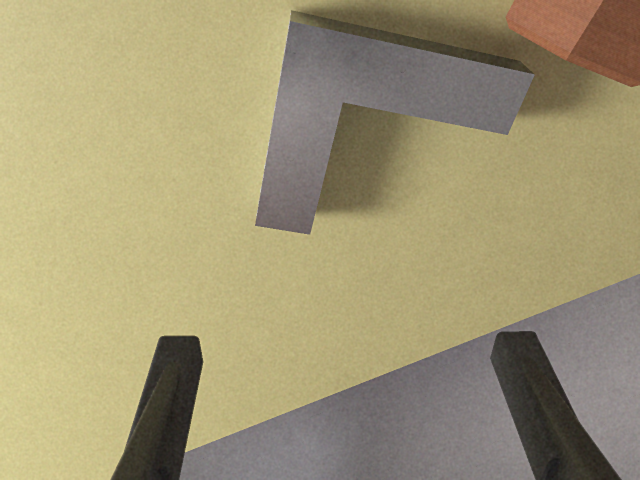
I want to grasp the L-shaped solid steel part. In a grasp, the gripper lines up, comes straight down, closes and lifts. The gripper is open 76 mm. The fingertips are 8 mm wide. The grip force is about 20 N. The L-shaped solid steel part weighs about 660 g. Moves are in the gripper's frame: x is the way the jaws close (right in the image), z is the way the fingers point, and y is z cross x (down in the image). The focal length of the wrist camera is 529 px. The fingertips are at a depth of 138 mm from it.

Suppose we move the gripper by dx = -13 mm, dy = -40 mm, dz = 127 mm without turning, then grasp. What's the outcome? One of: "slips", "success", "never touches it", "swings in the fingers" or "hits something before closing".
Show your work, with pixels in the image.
Open fingertips: (206, 50) and (390, 50)
Their height above the table: 7 mm
Way in: a finger hits the L-shaped solid steel part at (396, 70).
Answer: hits something before closing

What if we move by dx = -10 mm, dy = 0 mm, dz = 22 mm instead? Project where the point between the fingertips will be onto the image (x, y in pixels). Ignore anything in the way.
(308, 292)

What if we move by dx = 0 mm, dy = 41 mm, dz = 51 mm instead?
(335, 323)

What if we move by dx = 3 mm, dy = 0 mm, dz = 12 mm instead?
(354, 315)

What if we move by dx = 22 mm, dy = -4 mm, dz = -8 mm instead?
(441, 360)

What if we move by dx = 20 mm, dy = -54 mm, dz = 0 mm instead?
(454, 160)

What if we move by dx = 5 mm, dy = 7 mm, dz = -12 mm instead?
(371, 404)

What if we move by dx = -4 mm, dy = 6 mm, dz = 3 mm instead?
(330, 353)
